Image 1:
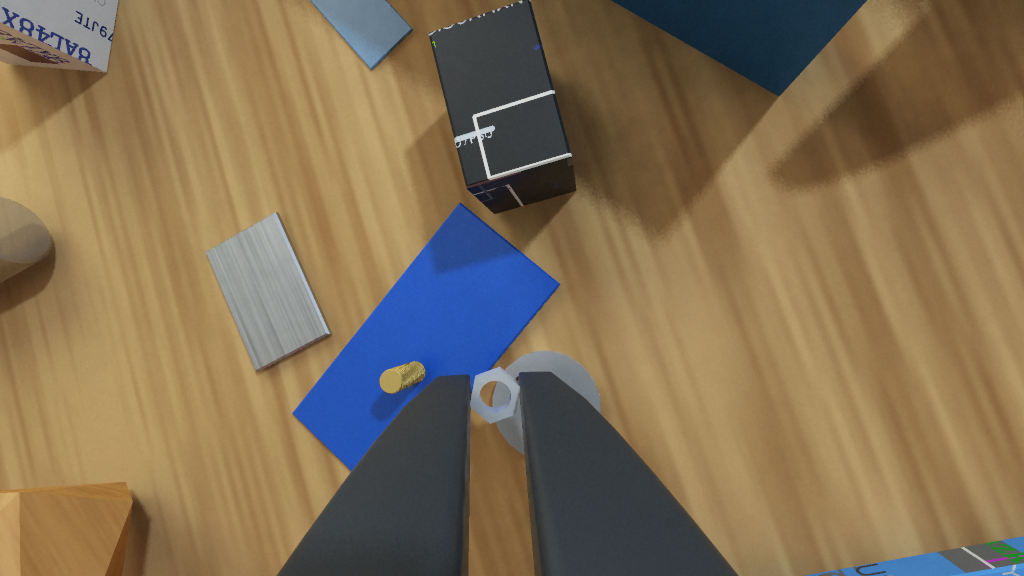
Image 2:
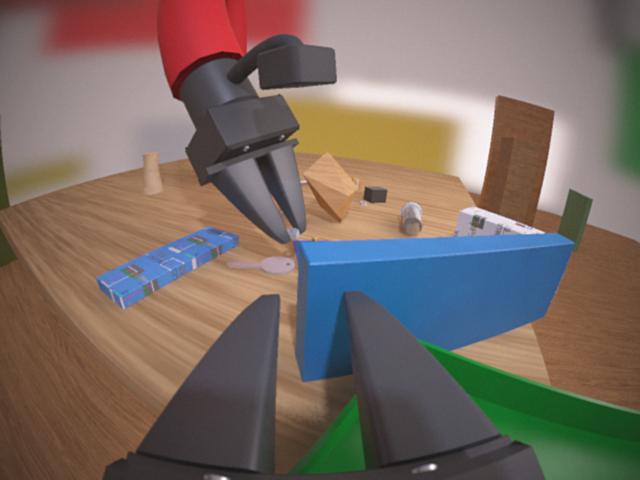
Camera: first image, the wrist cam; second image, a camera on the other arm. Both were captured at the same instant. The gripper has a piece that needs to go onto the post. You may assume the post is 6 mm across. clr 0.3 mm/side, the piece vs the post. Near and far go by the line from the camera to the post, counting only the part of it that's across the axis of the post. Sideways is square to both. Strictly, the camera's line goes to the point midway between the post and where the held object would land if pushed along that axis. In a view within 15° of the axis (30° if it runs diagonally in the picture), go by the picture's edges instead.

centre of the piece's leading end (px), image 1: (495, 392)
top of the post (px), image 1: (390, 381)
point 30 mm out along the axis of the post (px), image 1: (323, 407)
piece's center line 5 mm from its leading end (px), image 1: (495, 396)
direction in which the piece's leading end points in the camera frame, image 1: [-0.04, 0.03, 1.00]
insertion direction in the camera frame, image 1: [0.16, 0.05, 0.99]
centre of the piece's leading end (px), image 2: (292, 236)
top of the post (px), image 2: (315, 237)
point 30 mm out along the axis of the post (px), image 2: (317, 203)
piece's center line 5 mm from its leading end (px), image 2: (291, 231)
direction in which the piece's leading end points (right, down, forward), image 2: [0.07, 0.85, 0.52]
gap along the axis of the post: 7.6 mm
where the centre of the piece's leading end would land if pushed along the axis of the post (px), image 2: (292, 245)
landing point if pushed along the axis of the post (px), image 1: (501, 386)

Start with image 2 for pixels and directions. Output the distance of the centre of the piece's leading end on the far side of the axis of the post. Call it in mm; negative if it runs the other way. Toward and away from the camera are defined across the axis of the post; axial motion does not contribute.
-19.6

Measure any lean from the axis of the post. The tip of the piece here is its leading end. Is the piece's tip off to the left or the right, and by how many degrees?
The right, 8°

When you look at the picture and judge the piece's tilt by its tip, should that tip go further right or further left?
The tip should go further left.

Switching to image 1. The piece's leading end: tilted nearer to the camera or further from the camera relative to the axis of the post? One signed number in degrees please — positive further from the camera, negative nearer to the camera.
10

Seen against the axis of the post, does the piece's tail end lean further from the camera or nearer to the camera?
nearer
